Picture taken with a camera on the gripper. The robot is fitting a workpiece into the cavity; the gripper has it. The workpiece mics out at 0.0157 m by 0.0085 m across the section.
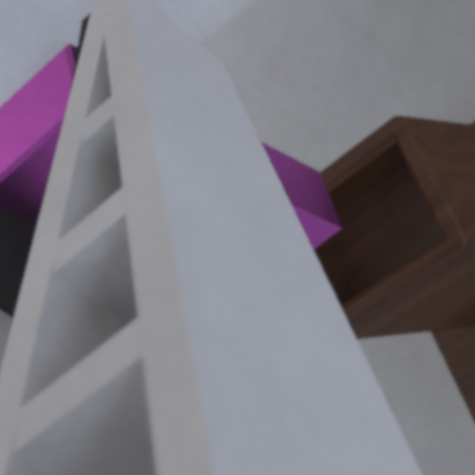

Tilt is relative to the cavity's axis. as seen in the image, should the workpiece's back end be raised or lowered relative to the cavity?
it should be lowered.
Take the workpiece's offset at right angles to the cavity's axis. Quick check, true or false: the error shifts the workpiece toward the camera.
False
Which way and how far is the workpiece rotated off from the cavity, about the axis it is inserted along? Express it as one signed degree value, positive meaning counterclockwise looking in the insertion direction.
+5°
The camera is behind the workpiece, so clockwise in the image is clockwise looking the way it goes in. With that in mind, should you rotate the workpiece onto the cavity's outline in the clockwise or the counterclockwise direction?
Rotate it in the clockwise direction.
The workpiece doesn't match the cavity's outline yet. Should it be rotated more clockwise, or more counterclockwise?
It should be rotated more clockwise.
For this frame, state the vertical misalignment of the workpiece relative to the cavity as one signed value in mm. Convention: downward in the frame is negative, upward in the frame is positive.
-1 mm
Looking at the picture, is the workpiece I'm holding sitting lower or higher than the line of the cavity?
lower
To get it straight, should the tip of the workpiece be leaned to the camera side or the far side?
Lean it 2° to the far side.
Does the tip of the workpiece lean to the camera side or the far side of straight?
It leans to the camera side, by 2°.
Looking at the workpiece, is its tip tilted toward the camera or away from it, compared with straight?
toward
